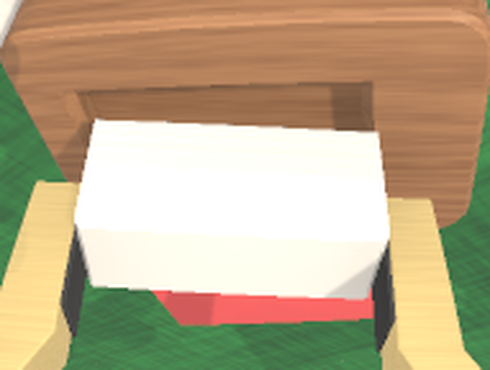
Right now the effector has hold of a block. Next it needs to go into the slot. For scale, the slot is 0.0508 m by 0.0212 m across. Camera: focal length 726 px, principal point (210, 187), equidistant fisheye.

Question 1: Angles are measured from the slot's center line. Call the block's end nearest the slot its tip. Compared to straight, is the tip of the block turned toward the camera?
No
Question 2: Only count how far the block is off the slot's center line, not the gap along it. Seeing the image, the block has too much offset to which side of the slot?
The right
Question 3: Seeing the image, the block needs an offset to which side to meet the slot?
The left
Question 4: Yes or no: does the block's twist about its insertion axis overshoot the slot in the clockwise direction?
Yes
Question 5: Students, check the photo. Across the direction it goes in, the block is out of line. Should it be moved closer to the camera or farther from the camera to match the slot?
Closer
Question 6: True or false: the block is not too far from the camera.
False
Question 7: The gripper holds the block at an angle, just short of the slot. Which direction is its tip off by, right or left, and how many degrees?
Left, 4 degrees
